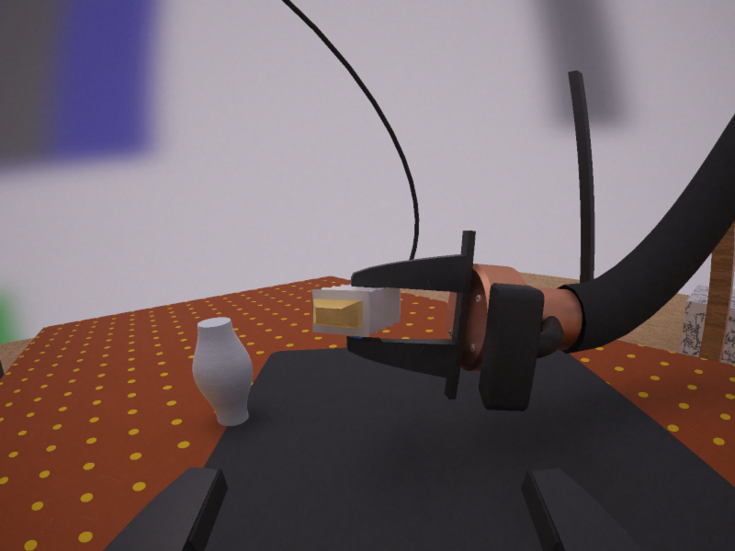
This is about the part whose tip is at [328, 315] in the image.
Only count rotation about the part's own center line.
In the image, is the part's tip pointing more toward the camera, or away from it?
Toward

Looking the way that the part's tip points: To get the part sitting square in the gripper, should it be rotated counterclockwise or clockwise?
Counterclockwise

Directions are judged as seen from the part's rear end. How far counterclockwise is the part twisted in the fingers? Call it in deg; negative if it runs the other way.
-6
